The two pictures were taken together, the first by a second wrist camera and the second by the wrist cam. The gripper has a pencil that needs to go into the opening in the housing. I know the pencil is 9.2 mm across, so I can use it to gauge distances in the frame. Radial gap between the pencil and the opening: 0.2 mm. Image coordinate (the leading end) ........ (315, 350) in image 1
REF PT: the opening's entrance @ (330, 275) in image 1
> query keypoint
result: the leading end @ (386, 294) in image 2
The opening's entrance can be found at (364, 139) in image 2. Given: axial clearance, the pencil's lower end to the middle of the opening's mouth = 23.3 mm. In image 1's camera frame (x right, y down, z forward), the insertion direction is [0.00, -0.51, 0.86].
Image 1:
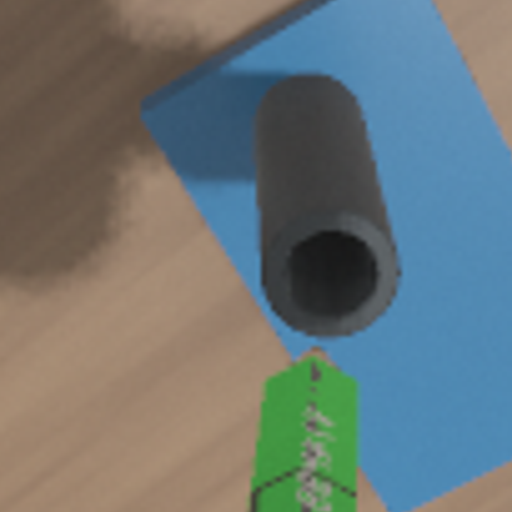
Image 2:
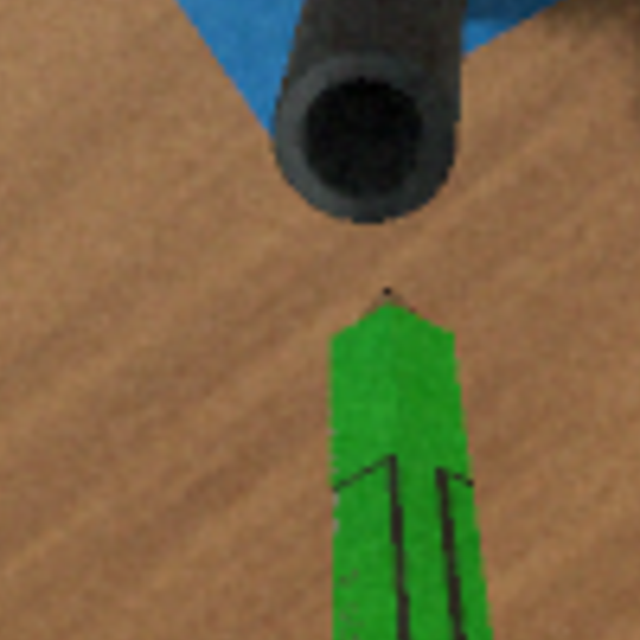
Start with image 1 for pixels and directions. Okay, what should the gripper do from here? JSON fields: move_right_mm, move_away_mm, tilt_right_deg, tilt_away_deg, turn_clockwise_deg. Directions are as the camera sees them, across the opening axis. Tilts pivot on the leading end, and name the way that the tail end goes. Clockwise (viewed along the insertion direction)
{"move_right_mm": 2.4, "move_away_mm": 2.7, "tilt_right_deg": 5, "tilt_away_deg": 1, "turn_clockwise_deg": 0}
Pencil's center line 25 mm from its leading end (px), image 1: (305, 484)
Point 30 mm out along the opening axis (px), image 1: (350, 405)
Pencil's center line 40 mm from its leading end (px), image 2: (410, 612)
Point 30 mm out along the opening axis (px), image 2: (338, 306)
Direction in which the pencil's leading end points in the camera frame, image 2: [-0.08, -0.51, 0.86]
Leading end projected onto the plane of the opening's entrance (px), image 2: (401, 167)
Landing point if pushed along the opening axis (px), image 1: (304, 255)
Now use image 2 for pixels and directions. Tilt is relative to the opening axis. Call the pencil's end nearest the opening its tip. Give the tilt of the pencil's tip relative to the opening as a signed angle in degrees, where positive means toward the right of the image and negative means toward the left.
-5°
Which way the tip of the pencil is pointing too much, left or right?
It points too much to the left.
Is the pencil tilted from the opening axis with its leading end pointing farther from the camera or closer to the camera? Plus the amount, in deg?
Farther, 1 deg
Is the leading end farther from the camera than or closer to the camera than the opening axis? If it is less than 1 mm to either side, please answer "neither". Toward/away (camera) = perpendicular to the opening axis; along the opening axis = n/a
Farther
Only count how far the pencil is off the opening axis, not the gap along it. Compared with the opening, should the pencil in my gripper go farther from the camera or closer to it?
It should go closer to the camera.
